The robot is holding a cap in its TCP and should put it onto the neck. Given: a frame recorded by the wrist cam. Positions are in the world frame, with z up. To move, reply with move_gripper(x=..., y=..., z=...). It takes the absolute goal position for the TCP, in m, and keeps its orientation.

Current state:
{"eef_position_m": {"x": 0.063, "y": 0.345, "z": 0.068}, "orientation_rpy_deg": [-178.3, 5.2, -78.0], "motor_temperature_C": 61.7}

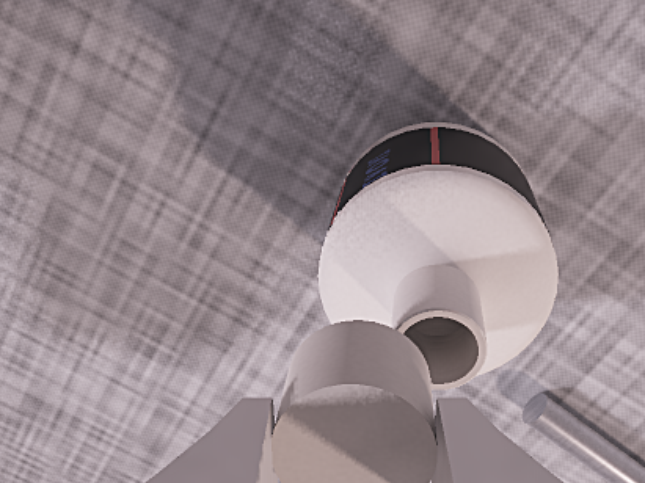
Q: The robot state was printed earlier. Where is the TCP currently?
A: {"x": 0.063, "y": 0.345, "z": 0.068}
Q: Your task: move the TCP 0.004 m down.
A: move_gripper(x=0.063, y=0.345, z=0.064)
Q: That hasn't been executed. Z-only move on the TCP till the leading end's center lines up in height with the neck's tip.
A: move_gripper(x=0.063, y=0.345, z=0.060)
